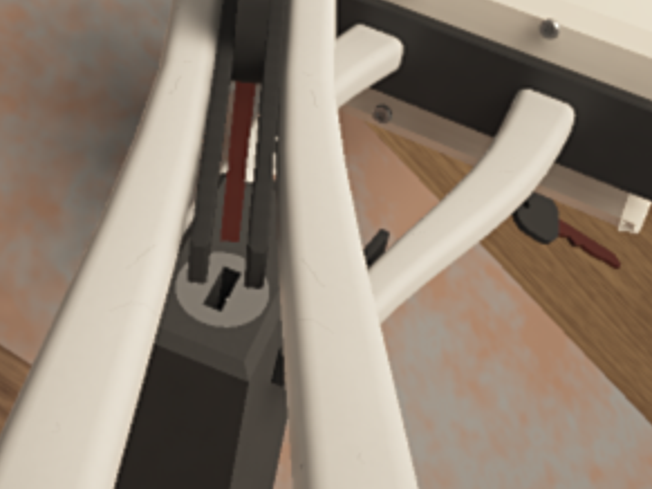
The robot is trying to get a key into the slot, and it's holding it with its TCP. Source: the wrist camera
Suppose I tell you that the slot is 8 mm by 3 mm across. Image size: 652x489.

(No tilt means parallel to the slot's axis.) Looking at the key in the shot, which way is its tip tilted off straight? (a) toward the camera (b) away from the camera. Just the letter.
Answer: b

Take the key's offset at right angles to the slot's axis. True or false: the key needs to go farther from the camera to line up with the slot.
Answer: True

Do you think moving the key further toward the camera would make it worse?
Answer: Yes

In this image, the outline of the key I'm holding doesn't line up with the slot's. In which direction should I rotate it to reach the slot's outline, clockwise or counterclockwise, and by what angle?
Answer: Clockwise, 17.8°.

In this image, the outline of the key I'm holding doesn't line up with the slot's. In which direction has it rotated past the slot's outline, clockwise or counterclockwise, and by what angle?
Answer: Counterclockwise, 17.8°.

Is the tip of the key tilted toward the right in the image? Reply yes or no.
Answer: yes
